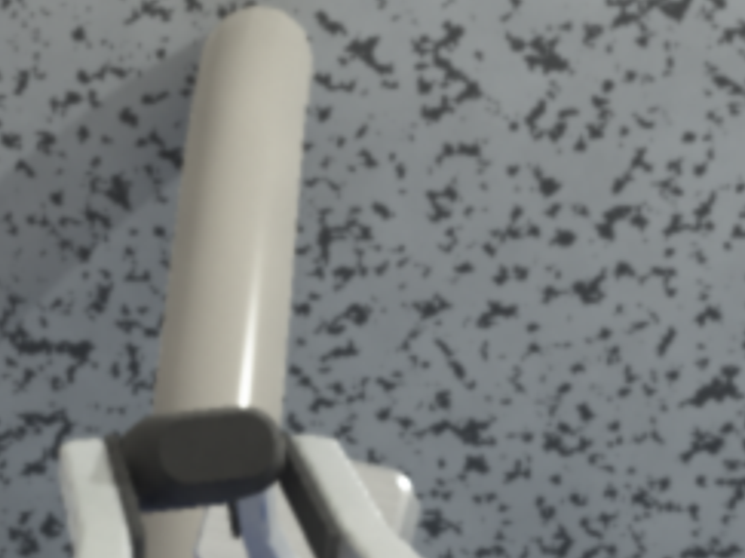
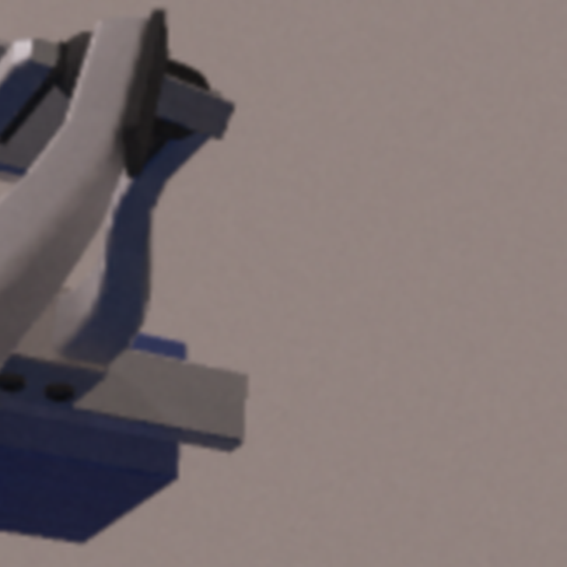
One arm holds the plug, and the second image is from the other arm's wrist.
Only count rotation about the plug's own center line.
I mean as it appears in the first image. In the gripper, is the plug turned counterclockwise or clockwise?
Counterclockwise
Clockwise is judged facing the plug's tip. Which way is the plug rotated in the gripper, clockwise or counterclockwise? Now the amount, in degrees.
Clockwise, 5 deg
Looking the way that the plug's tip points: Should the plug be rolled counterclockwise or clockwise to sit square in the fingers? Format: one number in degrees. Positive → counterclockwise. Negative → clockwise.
-5
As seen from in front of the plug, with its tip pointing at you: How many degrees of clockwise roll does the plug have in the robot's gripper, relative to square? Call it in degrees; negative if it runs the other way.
5
